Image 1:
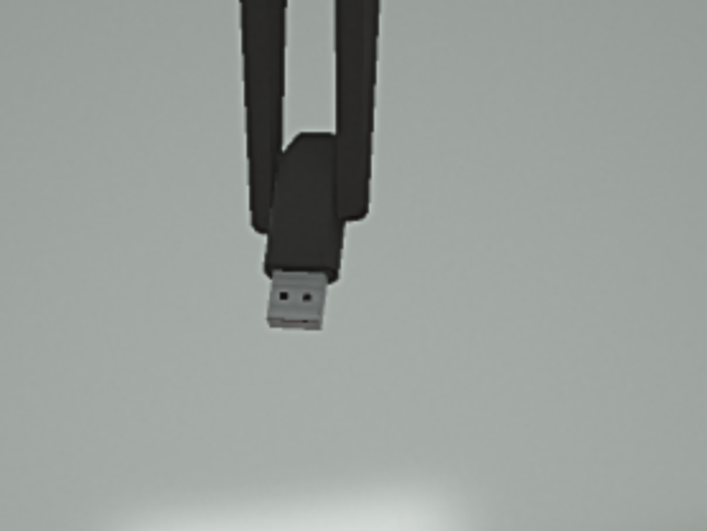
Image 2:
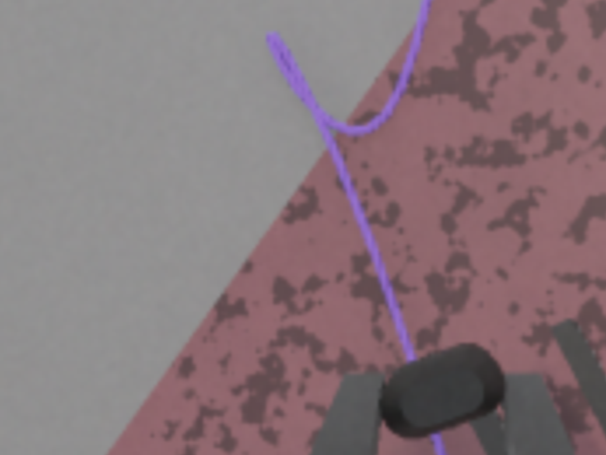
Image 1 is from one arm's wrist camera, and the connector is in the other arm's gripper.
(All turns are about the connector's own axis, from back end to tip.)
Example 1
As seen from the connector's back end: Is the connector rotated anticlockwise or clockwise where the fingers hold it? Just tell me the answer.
anticlockwise
